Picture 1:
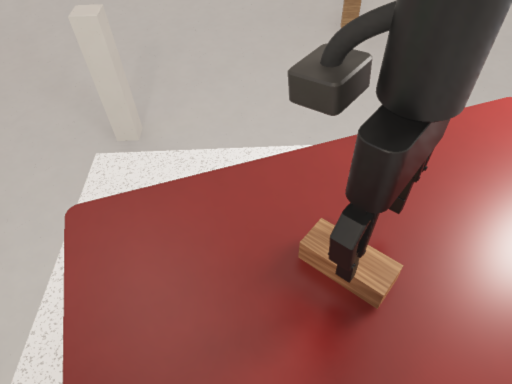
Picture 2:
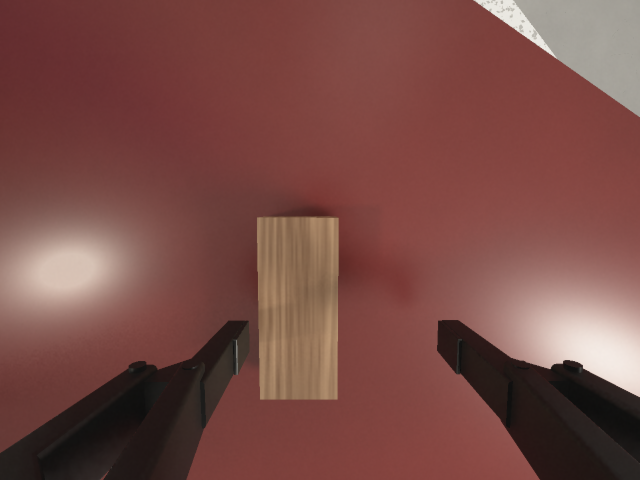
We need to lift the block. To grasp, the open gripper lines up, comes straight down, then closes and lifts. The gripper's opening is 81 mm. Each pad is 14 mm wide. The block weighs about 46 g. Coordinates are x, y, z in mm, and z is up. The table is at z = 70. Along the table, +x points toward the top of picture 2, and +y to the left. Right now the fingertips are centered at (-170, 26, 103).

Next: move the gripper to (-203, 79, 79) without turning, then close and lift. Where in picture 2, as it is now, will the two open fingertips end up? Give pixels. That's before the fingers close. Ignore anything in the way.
(156, 380) and (314, 380)

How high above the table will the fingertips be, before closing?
9 mm

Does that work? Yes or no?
No

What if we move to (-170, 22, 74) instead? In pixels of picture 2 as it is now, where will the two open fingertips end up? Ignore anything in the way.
(268, 313) and (423, 313)

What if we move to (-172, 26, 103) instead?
(249, 342) and (437, 341)

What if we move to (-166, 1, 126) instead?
(305, 352) and (531, 351)
